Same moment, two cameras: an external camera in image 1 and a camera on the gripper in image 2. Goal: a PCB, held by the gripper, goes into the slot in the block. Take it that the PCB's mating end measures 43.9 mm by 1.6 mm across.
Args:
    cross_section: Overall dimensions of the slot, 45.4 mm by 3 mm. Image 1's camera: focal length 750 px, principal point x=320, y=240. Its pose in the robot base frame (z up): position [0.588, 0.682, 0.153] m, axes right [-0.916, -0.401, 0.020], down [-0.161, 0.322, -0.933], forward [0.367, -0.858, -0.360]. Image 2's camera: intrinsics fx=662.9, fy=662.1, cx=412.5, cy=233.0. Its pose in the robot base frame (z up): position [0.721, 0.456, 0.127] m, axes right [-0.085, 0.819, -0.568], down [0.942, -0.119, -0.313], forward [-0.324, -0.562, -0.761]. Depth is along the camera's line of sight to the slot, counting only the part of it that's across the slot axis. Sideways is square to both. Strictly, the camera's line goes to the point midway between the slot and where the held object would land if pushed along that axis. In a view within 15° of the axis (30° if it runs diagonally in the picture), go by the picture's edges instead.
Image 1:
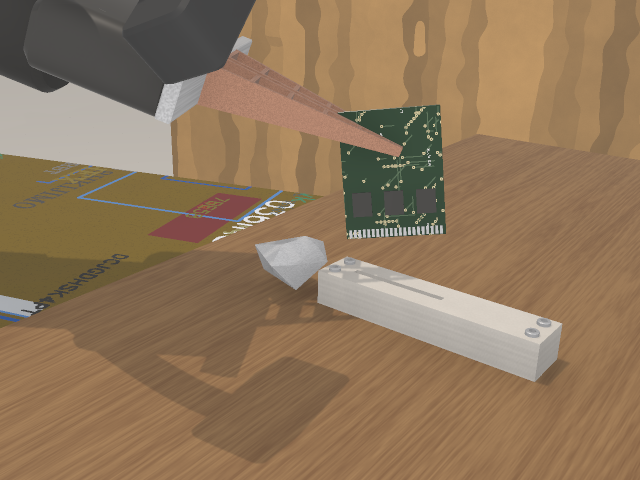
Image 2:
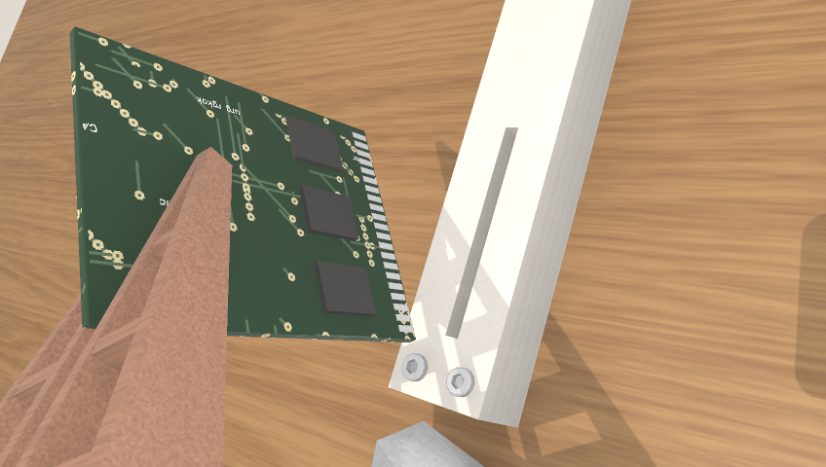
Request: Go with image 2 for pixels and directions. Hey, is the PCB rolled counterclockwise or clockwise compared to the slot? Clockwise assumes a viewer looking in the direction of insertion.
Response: Counterclockwise
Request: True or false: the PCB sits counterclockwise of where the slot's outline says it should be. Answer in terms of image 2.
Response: True.
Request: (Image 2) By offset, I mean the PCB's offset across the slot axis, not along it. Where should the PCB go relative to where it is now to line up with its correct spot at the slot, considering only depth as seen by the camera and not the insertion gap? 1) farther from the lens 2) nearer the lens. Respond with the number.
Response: 2
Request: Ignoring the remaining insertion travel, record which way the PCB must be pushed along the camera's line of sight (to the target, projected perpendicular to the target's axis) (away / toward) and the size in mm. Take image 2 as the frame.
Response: Toward, 6.0 mm
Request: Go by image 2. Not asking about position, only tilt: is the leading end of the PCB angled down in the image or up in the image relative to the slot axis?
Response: Up
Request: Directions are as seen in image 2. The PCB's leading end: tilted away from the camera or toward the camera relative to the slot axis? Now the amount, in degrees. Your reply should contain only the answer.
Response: 1° toward
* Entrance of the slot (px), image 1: x=397, y=284
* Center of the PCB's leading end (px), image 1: x=396, y=236
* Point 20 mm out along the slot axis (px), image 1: x=400, y=242
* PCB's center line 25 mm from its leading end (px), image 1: x=392, y=180
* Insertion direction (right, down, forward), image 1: [-0.02, 0.93, 0.36]
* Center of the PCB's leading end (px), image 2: x=386, y=230
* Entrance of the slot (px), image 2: x=482, y=229
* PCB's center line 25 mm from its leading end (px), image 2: x=278, y=207
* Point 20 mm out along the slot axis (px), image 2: x=428, y=193
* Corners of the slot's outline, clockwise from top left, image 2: x=505, y=127, x=518, y=127, x=457, y=338, x=445, y=335
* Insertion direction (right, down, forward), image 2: [0.57, 0.31, 0.76]
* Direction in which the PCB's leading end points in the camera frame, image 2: [0.66, 0.15, 0.73]
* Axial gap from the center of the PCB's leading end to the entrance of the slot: 18.3 mm
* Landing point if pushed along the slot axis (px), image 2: x=438, y=257
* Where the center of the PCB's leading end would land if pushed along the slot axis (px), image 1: x=393, y=274
